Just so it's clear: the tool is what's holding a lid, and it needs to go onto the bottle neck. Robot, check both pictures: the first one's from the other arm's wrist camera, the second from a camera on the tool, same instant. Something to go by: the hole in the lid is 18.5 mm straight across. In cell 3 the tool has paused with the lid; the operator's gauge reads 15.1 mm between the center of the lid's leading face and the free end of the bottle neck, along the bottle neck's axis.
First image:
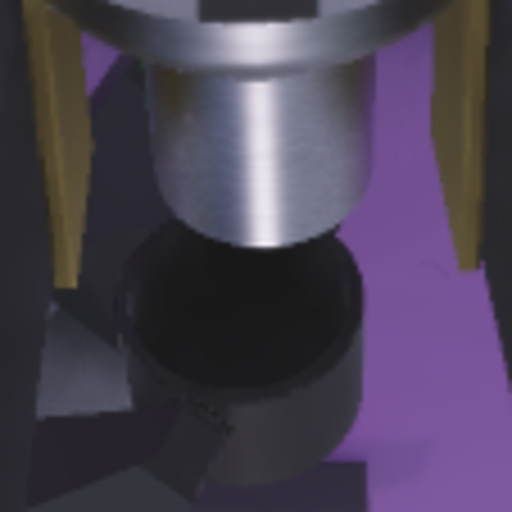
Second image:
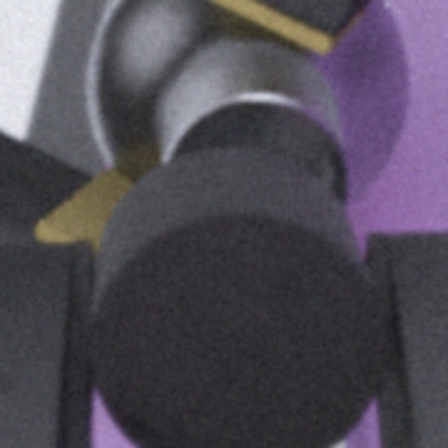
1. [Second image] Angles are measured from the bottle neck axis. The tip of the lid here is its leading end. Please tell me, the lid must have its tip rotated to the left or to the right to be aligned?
To the right.

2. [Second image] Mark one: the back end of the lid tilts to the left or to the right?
right

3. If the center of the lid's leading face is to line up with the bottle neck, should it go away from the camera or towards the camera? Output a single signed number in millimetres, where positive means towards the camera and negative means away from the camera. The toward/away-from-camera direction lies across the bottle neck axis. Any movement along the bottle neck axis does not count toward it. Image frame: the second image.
1.5

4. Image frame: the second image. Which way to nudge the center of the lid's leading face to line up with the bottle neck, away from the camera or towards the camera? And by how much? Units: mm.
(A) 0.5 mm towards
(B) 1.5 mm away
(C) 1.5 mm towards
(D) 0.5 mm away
C

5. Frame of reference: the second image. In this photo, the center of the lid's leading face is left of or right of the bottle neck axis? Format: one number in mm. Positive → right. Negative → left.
-2.7

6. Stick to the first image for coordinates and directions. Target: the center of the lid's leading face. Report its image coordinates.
(238, 296)

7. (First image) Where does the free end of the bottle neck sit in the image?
(263, 163)

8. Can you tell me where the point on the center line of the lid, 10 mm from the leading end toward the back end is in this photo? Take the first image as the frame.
(244, 357)

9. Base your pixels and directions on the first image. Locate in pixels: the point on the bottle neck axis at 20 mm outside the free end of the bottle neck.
(269, 311)

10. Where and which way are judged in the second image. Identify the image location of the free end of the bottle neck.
(255, 186)

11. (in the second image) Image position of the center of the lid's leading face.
(227, 270)

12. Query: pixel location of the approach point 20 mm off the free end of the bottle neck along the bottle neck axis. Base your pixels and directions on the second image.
(262, 276)

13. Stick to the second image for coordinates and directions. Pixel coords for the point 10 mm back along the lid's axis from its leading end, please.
(234, 324)

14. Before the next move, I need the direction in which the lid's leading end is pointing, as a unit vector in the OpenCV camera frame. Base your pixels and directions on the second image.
[-0.02, -0.31, 0.95]

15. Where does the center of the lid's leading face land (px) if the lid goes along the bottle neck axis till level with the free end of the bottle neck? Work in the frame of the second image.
(226, 203)

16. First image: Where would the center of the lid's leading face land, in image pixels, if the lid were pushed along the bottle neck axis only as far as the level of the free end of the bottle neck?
(231, 181)
